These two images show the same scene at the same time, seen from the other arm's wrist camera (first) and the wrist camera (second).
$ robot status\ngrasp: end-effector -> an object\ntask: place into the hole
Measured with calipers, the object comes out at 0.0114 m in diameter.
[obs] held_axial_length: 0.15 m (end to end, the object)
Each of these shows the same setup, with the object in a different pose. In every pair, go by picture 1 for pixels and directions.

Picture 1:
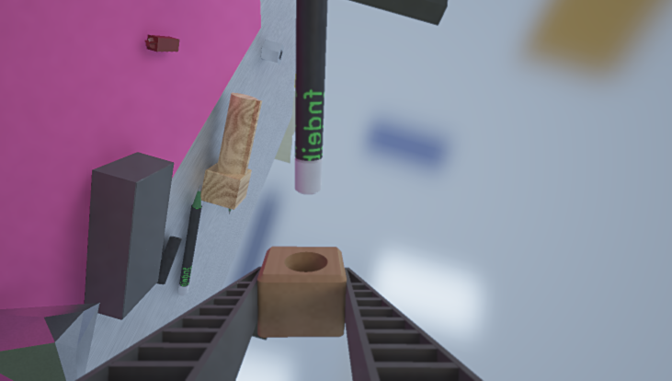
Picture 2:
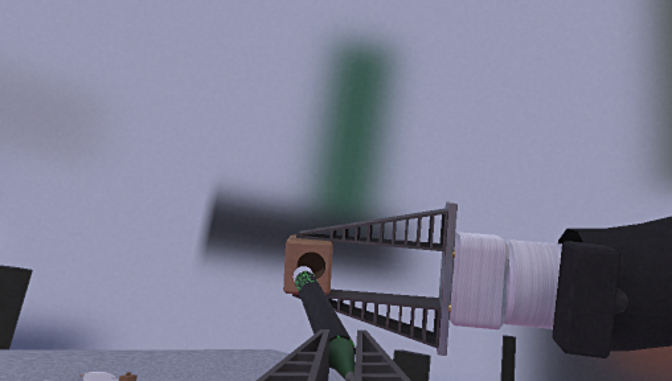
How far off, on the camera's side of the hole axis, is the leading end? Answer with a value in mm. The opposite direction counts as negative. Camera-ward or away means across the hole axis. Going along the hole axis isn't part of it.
-3.6

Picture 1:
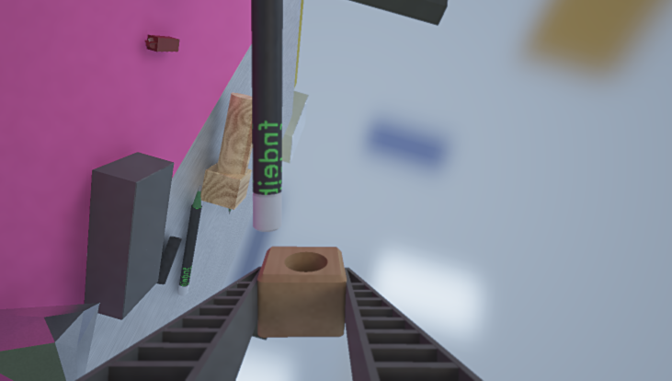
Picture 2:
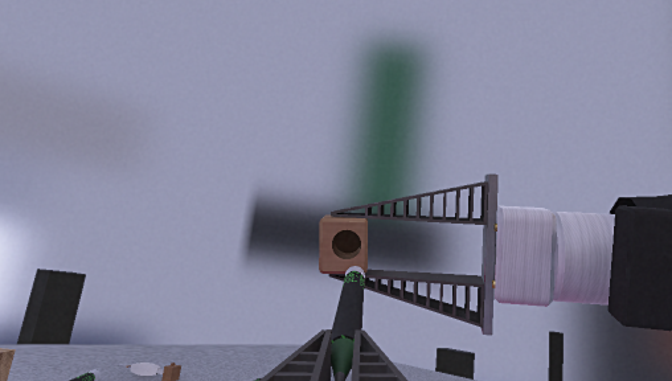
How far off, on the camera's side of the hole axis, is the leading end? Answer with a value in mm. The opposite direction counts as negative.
4.8
